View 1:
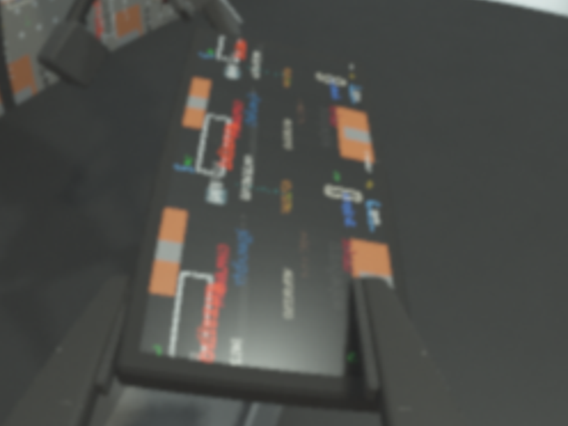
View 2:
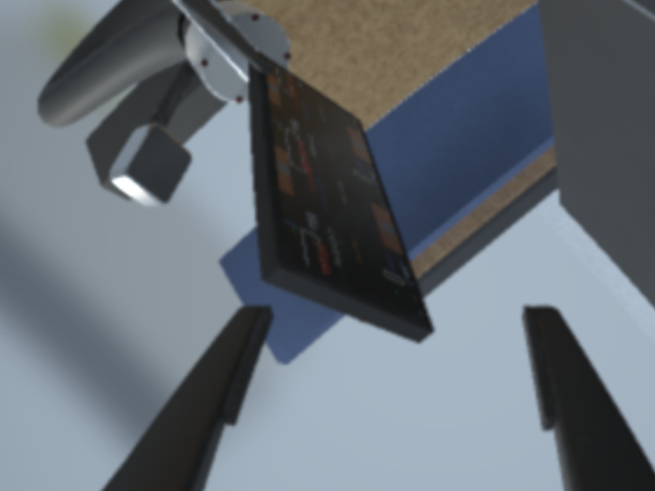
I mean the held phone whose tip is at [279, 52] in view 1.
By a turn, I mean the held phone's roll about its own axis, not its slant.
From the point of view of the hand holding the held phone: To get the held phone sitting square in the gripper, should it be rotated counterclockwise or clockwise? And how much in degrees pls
Counterclockwise, 15°
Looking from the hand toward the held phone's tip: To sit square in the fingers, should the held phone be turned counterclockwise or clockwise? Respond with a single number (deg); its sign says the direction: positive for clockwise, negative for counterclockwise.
-15
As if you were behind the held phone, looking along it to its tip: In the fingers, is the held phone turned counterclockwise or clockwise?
Clockwise
